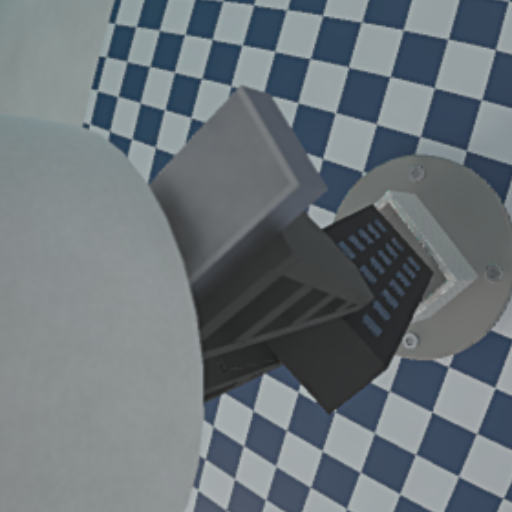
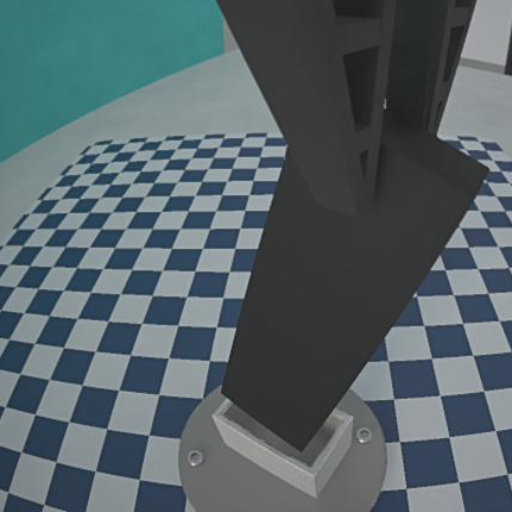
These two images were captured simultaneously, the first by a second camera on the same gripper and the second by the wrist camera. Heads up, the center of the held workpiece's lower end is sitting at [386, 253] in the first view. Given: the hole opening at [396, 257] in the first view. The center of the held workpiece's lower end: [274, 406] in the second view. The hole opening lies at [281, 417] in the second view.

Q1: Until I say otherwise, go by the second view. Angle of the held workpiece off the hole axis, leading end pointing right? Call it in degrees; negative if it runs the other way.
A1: -17
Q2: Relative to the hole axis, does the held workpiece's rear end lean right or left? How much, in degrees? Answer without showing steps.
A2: 17° right
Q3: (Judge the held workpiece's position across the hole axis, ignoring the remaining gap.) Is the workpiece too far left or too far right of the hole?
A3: left
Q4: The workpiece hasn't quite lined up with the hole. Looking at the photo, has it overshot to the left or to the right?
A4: It has overshot to the left.
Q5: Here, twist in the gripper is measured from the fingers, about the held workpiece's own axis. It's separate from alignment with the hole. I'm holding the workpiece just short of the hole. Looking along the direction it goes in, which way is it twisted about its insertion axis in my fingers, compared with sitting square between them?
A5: Counterclockwise
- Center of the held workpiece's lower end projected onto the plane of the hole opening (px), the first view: [392, 253]
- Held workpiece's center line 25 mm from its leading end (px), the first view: [372, 266]
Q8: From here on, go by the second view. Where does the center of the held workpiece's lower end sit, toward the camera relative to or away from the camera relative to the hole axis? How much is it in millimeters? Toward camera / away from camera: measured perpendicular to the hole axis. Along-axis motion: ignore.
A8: 1.5 mm away
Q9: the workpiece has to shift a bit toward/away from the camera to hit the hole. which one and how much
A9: toward, 1.5 mm
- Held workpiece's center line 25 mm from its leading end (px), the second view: [292, 368]
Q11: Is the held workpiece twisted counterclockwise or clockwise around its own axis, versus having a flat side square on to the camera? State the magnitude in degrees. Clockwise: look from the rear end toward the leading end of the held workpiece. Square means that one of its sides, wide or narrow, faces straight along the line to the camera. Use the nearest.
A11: 12° clockwise
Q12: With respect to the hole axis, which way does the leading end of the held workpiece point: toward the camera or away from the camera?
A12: Away
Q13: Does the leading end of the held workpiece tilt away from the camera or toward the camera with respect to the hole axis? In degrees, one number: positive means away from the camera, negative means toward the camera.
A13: 6
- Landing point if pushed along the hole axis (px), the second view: [275, 414]
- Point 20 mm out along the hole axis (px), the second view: [275, 386]
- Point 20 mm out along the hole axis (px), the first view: [370, 260]
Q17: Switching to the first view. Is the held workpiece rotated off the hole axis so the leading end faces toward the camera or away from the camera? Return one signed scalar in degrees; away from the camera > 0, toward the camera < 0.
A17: 16
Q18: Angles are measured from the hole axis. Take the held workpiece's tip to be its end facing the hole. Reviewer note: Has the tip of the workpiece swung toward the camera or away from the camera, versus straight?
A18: The tip has swung 16° away from the camera.
